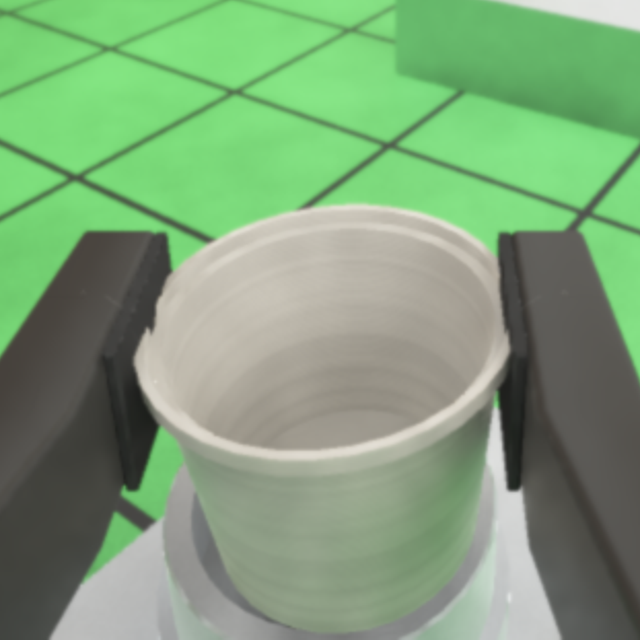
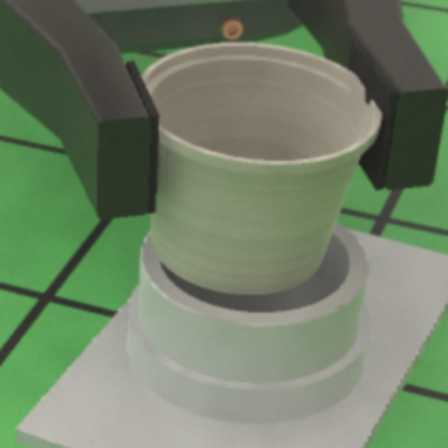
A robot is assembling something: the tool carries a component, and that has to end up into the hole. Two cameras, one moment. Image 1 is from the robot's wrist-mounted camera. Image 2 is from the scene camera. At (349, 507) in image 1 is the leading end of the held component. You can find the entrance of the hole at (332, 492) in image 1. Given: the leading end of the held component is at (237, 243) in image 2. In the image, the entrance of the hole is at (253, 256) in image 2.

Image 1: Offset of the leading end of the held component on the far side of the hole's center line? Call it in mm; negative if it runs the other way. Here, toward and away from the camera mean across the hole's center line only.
-3.3
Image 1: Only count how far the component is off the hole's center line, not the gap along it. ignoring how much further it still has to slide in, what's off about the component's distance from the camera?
it's too close
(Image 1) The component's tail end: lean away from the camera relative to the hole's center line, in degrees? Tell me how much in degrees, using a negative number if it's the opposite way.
2.0
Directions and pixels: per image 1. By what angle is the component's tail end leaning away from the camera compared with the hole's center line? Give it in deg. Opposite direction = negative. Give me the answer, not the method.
2.0
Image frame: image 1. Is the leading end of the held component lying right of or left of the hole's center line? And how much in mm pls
2.0 mm right
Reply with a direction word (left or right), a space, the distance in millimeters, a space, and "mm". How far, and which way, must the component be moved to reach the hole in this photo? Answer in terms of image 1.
left 2.0 mm
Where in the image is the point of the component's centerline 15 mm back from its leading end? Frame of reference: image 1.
(339, 412)
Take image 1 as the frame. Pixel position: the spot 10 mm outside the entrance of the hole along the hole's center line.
(329, 433)
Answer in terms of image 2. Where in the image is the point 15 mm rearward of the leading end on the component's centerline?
(247, 174)
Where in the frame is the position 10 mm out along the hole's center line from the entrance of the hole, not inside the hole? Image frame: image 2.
(257, 210)
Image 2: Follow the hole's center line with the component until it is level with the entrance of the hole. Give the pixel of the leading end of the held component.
(236, 249)
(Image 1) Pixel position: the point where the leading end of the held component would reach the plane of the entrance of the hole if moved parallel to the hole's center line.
(349, 514)
